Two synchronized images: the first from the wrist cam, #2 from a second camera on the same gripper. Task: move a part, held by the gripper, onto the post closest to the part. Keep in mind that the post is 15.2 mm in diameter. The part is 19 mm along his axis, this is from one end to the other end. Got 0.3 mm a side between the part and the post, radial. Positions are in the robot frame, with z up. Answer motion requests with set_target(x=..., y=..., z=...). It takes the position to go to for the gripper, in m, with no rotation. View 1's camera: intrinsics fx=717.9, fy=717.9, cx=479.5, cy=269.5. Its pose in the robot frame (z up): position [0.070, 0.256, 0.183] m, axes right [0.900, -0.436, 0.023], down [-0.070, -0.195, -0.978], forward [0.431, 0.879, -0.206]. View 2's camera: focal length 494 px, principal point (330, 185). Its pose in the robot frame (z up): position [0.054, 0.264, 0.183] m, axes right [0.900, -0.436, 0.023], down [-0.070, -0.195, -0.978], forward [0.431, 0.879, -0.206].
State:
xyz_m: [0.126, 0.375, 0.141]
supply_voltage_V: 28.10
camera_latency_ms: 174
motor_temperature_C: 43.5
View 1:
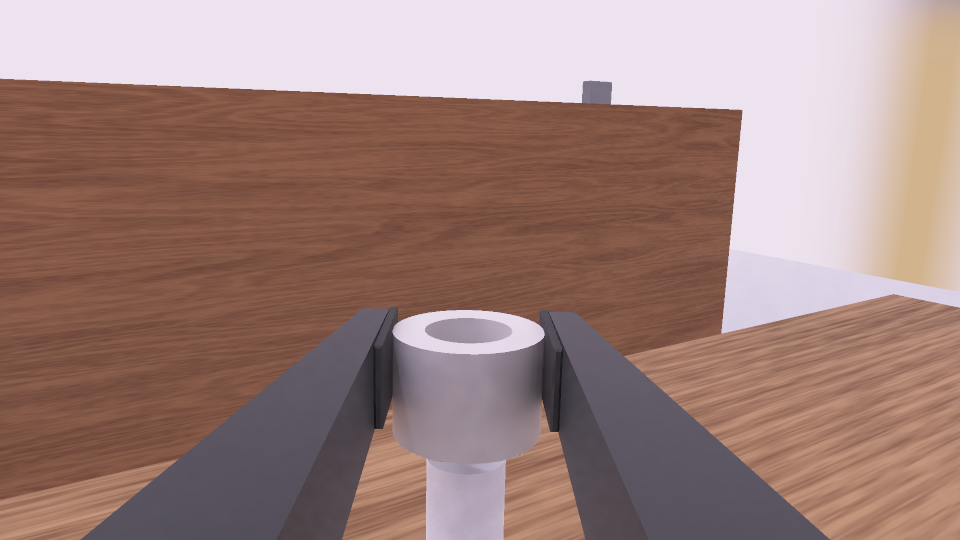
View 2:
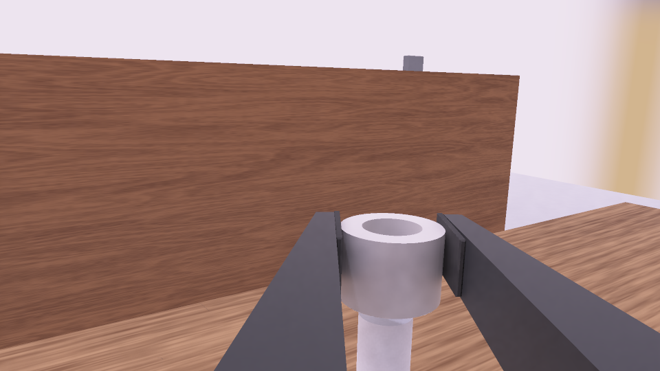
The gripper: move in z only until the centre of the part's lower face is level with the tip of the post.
set_target(x=0.126, y=0.375, z=0.134)
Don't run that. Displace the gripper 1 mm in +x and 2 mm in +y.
set_target(x=0.127, y=0.377, z=0.141)
